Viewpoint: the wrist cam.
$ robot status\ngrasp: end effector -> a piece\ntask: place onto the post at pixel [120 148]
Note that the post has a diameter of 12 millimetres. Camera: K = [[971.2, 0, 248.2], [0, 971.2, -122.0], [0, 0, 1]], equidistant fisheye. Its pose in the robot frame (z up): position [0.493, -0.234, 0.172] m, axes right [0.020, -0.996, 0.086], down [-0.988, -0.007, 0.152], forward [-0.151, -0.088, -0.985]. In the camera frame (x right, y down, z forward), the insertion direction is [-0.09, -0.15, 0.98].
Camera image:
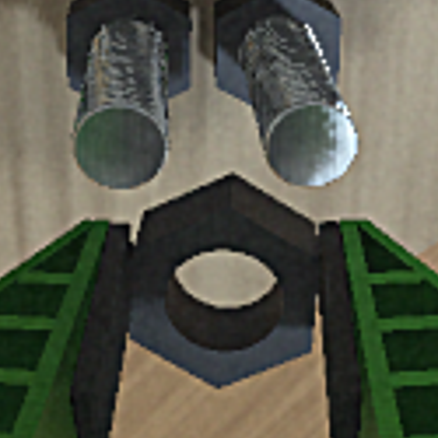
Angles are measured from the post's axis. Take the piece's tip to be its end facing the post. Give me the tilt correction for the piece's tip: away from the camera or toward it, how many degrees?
Toward the camera, 5°
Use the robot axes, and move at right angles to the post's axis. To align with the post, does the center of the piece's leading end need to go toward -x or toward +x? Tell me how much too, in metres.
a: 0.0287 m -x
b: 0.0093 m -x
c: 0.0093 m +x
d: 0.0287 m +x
c
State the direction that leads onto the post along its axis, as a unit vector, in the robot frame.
[0.00, 0.00, -1.00]
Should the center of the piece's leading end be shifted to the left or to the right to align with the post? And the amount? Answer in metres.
Left, 0.0120 m
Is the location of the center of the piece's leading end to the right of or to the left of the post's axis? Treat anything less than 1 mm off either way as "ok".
Right
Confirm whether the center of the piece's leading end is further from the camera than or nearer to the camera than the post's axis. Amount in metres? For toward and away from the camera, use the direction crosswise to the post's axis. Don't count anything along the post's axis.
Further, 0.0095 m
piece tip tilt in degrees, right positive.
6
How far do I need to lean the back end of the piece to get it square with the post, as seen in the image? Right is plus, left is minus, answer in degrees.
6°
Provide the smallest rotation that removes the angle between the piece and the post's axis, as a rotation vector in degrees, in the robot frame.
[6, -5, 0]
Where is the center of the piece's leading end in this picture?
(227, 260)
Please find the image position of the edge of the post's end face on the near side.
(118, 104)
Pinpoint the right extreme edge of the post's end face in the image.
(168, 148)
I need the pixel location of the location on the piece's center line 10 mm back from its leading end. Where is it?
(223, 301)
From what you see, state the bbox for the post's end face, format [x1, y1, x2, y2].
[72, 104, 167, 190]
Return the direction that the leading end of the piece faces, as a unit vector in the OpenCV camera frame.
[0.01, -0.06, 1.00]
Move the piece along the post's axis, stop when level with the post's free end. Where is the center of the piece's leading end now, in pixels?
(221, 216)
